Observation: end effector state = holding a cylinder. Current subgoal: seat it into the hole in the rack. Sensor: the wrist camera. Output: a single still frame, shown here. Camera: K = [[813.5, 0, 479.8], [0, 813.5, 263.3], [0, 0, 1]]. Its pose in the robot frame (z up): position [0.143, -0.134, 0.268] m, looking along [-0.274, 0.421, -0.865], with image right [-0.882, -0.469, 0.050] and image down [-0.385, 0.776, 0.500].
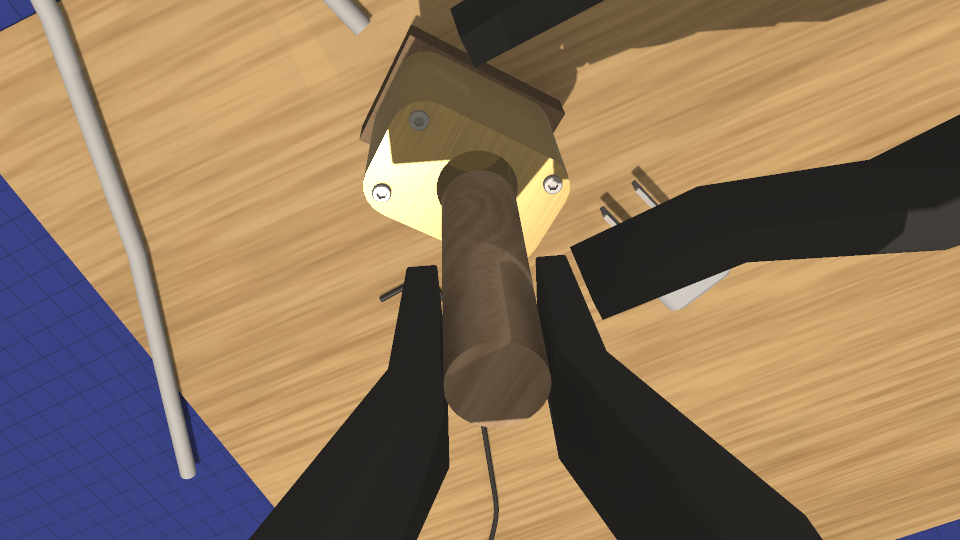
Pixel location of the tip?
[479, 204]
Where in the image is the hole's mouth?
[477, 188]
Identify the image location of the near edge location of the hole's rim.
[473, 150]
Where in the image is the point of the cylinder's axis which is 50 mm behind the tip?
[491, 323]
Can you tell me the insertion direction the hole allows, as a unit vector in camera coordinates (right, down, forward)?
[-0.05, -0.50, 0.86]
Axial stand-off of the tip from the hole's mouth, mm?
7.3 mm
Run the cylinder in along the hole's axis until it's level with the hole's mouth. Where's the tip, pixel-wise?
[477, 191]
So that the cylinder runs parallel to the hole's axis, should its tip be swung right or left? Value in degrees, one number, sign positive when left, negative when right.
0
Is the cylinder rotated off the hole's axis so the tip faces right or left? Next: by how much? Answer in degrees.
0°
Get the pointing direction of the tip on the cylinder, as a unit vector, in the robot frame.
[-0.01, 0.00, -1.00]
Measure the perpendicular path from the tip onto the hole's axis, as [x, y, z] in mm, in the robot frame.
[0.5, -0.7, 0.0]
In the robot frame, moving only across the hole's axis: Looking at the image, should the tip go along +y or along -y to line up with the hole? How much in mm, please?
-y, 0.7 mm
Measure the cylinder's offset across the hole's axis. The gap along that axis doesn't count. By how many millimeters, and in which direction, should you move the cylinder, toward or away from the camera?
0.8 mm toward the camera
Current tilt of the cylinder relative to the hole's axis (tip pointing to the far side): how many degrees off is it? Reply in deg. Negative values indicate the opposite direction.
0
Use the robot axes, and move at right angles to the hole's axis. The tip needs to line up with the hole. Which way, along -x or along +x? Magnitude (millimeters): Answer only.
+x, 0.5 mm
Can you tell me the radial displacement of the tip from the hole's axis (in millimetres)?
0.8 mm
